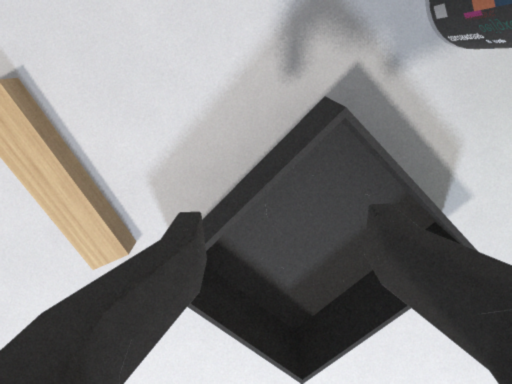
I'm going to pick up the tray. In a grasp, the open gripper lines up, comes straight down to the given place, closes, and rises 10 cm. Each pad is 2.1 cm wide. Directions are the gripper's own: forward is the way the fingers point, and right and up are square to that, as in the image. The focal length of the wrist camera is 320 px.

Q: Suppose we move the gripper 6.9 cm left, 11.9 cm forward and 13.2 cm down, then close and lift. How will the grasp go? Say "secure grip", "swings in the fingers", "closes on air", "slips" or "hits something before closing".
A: hits something before closing

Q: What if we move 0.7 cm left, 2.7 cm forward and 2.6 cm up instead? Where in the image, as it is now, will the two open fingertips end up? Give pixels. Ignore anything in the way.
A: [190, 146] and [333, 140]

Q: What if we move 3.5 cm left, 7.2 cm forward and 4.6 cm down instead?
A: [170, 243] and [263, 239]

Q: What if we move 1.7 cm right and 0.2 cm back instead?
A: [252, 237] and [415, 230]

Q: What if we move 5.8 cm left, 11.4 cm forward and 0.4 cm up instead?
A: [140, 149] and [226, 146]

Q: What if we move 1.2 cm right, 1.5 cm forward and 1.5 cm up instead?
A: [237, 181] and [389, 174]

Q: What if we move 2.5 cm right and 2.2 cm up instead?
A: [271, 177] and [446, 169]

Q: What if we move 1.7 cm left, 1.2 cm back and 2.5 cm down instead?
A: [158, 317] and [321, 311]

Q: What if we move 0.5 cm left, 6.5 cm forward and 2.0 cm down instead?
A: [213, 209] and [315, 205]
